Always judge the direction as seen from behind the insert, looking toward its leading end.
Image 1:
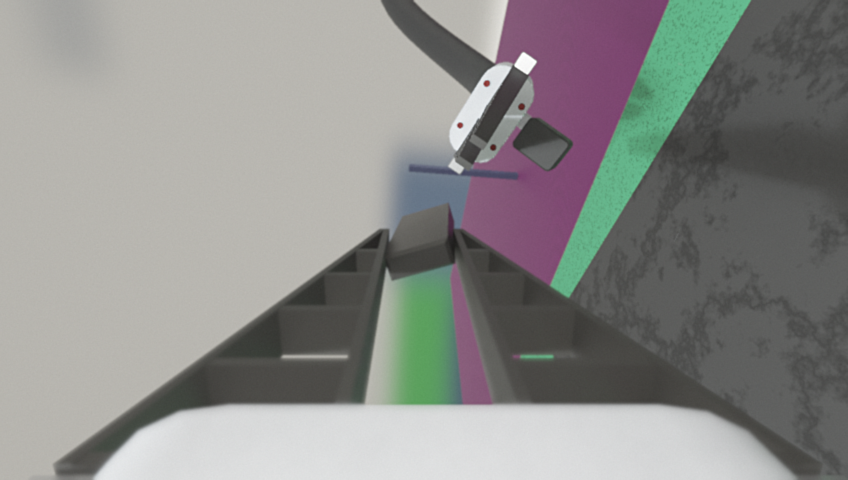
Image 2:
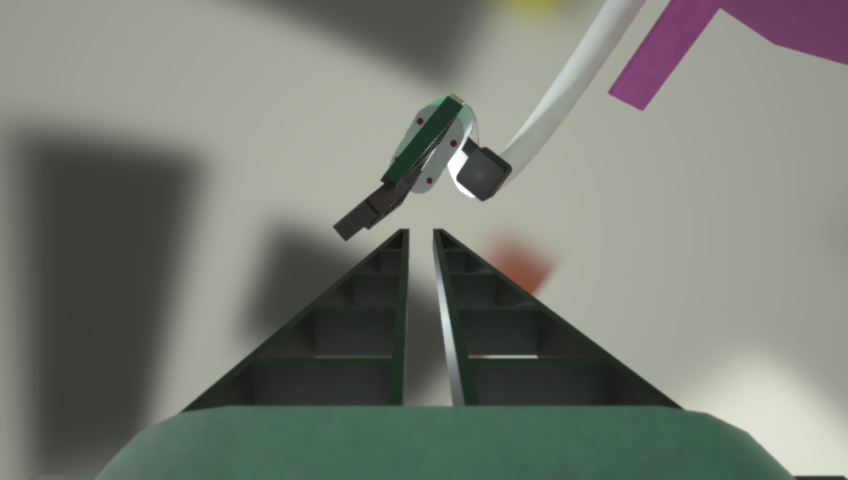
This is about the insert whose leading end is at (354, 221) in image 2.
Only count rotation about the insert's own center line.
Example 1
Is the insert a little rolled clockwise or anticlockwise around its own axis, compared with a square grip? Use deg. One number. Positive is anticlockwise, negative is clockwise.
18

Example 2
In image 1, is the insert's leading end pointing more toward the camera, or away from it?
away
